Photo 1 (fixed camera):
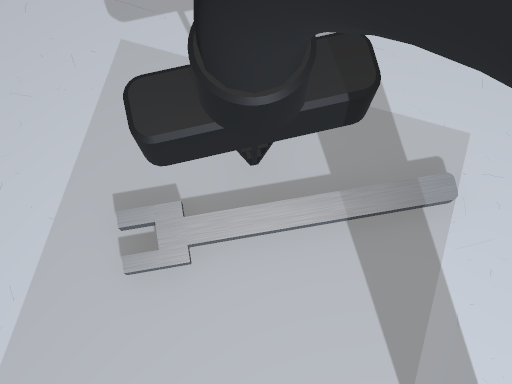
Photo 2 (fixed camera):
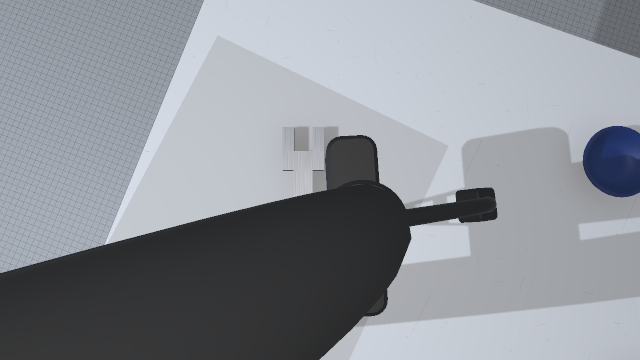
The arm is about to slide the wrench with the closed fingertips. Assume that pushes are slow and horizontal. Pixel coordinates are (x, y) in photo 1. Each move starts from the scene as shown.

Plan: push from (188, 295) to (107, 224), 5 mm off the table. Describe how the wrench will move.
It slides, and turns clockwise by about 15° (seen from above).

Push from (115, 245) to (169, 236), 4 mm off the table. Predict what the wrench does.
It slides along with almost no turn.

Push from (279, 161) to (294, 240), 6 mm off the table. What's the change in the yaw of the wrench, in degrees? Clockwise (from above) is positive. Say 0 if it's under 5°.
16

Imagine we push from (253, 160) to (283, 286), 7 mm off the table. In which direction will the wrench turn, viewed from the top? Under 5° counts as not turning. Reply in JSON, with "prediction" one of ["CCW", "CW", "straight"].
{"prediction": "CCW"}

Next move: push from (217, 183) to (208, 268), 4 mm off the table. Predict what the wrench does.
It slides, and turns counterclockwise by about 20° (seen from above).

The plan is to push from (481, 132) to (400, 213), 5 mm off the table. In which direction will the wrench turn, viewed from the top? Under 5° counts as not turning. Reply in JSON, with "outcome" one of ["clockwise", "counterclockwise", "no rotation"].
{"outcome": "clockwise"}

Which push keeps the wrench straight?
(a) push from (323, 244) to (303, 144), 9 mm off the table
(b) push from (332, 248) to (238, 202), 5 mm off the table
(b)

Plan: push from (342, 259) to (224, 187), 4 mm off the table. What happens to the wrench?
It slides along with almost no turn.

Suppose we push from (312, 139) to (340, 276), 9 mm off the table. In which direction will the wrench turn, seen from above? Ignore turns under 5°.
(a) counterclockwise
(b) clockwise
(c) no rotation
b

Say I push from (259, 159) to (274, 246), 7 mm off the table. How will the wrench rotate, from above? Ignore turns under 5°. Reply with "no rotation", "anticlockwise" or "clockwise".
anticlockwise

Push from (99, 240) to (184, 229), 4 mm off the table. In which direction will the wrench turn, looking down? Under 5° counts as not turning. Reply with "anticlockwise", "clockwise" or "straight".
straight
